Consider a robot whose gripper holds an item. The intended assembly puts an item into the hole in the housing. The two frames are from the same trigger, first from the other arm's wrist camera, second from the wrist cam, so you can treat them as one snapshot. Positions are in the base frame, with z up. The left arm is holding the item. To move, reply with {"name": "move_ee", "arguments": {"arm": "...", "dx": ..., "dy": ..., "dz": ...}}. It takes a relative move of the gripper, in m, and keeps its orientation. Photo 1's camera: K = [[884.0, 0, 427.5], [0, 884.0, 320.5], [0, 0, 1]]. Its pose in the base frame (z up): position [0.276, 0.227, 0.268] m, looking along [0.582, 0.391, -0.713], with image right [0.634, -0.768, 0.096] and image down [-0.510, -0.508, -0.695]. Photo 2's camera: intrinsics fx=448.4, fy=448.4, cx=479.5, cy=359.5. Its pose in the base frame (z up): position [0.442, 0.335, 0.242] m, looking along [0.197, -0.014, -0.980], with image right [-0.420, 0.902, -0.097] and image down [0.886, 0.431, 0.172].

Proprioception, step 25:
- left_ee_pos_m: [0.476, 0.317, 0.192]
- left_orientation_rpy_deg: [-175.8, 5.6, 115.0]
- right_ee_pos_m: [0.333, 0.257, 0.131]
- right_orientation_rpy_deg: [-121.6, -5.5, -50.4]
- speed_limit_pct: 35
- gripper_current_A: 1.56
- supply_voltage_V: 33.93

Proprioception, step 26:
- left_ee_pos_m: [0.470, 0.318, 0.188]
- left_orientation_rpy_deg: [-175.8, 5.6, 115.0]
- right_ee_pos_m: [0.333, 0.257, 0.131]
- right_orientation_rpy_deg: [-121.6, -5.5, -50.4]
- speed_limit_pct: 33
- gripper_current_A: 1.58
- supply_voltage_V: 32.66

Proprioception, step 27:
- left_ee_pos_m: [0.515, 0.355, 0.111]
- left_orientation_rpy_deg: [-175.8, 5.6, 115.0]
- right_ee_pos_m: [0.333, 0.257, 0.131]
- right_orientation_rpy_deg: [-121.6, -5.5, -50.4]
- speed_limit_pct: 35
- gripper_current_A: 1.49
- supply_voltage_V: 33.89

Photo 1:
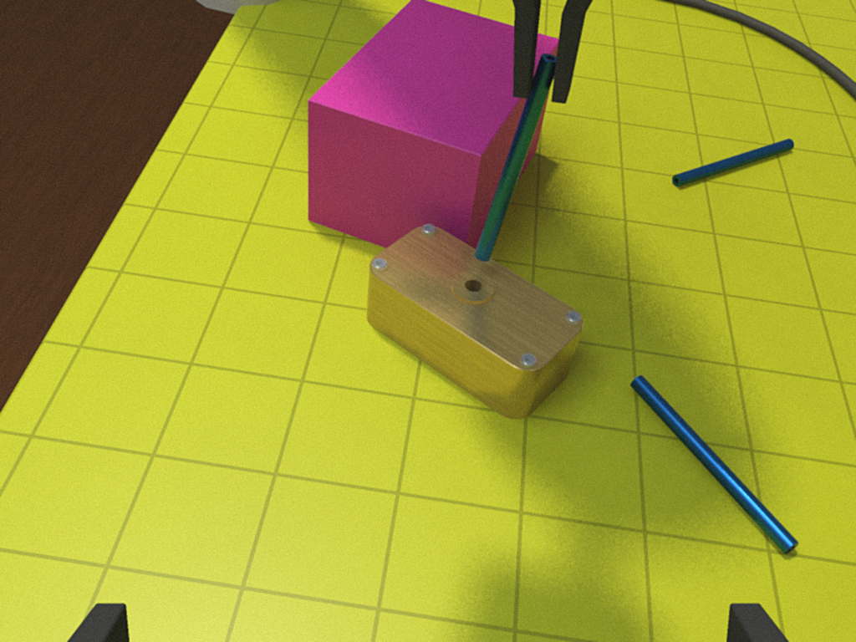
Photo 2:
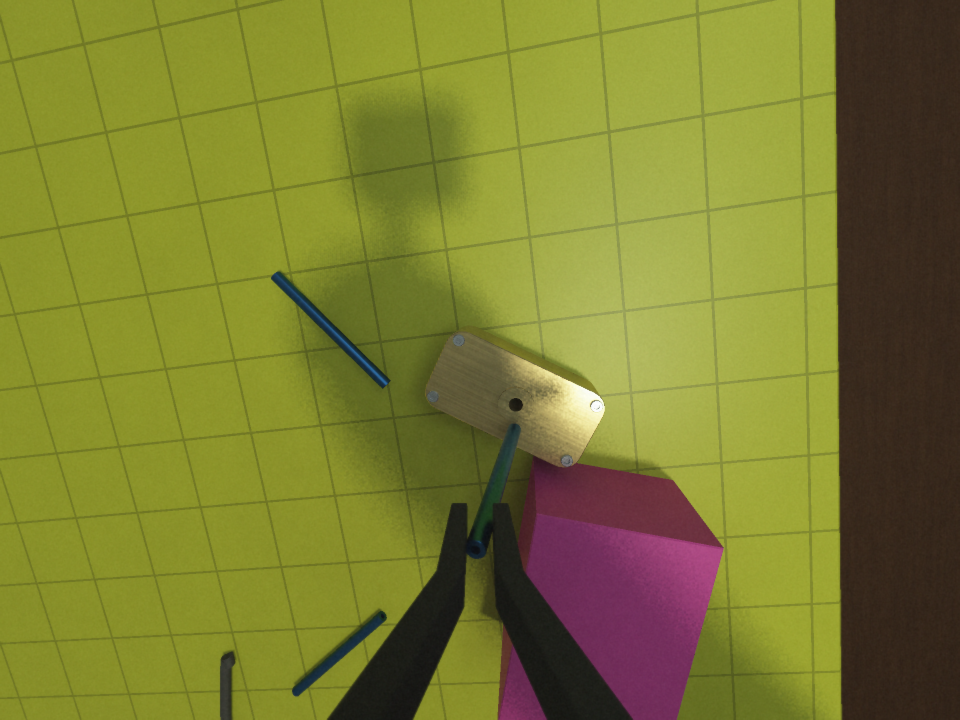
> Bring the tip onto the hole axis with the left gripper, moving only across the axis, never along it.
{"name": "move_ee", "arguments": {"arm": "left", "dx": -0.009, "dy": -0.004, "dz": 0.000}}
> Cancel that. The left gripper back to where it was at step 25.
{"name": "move_ee", "arguments": {"arm": "left", "dx": -0.039, "dy": -0.038, "dz": 0.081}}
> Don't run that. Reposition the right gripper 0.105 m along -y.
{"name": "move_ee", "arguments": {"arm": "right", "dx": 0.000, "dy": -0.105, "dz": 0.000}}
